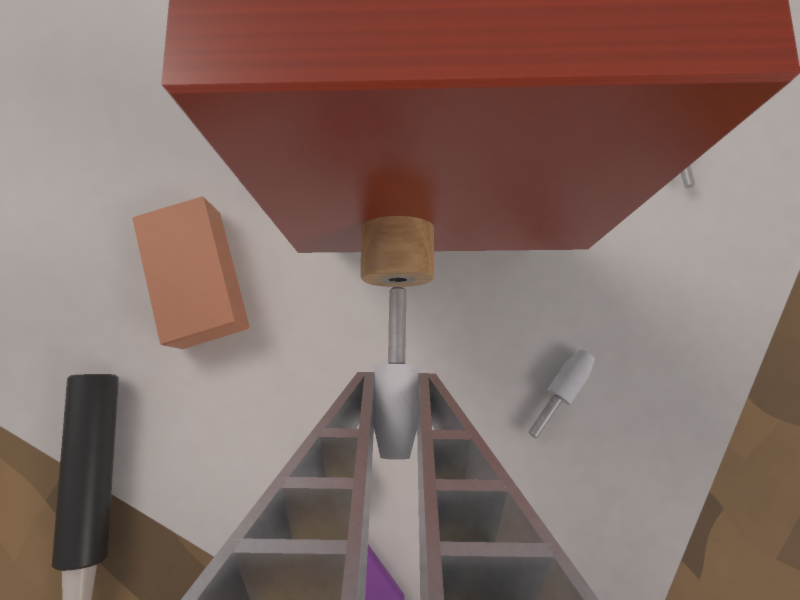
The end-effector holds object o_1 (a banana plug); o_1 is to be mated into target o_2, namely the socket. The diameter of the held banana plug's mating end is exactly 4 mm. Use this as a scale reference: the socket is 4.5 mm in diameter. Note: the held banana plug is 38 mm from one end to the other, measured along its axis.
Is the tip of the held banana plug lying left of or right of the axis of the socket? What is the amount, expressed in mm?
0.1 mm right

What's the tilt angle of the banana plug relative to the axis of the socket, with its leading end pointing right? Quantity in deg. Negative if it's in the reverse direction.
1.2

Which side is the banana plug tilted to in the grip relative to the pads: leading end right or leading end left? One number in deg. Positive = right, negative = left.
0.0

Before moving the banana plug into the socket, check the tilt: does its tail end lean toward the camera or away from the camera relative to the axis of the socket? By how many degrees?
0.8° toward
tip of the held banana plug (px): x=398, y=288
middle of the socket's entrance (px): x=397, y=279
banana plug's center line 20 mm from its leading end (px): x=396, y=374
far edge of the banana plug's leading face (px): x=398, y=289
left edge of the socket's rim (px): x=387, y=279
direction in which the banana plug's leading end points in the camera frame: [0.02, -0.98, 0.20]
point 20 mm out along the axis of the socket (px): x=397, y=366
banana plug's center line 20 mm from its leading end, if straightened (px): x=398, y=374
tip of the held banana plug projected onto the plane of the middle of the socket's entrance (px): x=397, y=280
